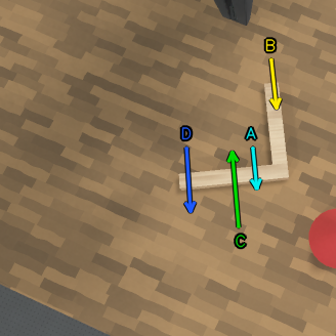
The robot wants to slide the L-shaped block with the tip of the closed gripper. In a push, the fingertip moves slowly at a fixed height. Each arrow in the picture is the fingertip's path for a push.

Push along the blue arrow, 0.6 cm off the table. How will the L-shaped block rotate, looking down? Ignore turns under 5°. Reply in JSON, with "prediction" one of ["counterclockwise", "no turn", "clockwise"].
{"prediction": "counterclockwise"}

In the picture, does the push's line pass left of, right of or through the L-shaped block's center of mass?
Left of it

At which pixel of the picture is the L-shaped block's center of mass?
(252, 153)

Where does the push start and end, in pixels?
From (186, 148) to (190, 211)
